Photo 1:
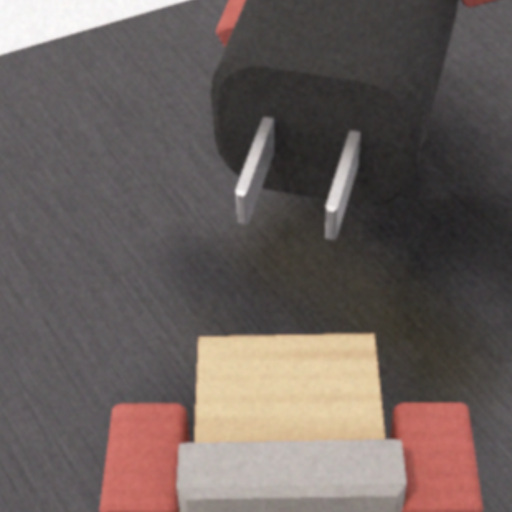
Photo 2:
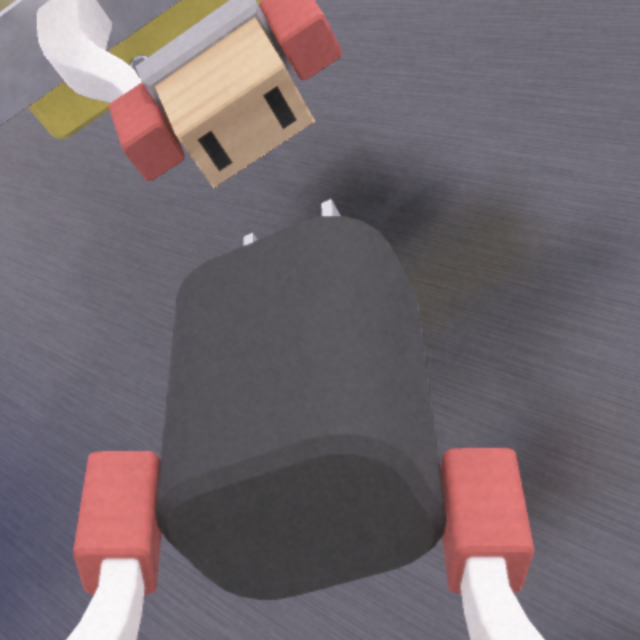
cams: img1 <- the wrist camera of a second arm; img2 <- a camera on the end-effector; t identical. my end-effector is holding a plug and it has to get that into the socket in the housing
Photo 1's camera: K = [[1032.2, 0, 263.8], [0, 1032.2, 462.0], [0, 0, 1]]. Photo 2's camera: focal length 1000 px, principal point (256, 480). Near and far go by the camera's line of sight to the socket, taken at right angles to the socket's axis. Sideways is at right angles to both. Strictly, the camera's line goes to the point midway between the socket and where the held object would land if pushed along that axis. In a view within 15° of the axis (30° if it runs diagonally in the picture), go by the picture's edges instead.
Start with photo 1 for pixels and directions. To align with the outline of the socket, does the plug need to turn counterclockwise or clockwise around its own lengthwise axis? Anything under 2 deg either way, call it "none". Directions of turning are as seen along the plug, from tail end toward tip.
none
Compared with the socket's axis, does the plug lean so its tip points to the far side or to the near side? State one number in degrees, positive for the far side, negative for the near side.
7
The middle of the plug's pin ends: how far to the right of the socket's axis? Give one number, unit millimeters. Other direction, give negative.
0.6
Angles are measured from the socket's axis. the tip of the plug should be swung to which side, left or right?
right
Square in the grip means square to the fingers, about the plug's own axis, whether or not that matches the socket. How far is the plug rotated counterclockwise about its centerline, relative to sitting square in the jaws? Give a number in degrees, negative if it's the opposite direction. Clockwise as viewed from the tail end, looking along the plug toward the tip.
26
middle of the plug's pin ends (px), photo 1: (285, 217)
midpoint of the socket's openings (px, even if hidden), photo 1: (286, 369)
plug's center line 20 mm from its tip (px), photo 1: (318, 119)
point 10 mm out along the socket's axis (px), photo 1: (284, 311)
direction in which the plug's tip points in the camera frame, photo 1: [-0.25, 0.84, -0.48]
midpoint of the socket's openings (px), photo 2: (247, 129)
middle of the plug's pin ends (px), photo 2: (296, 232)
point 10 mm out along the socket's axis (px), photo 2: (264, 162)
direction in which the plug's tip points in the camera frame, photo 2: [0.02, -0.78, 0.63]
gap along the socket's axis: 28.4 mm
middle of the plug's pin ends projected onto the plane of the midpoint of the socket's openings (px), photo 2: (244, 131)
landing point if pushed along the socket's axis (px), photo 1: (290, 369)
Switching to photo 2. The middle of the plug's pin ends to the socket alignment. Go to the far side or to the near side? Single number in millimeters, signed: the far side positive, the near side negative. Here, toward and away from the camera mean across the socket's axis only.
-0.1
